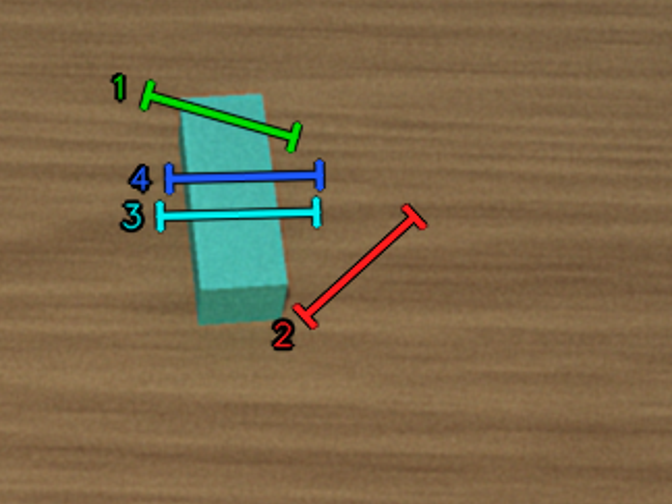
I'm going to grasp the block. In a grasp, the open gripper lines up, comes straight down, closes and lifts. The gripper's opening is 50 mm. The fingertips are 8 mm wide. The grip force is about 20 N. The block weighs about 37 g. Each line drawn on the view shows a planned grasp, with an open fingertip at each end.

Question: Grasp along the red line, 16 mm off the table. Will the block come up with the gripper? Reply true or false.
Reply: false
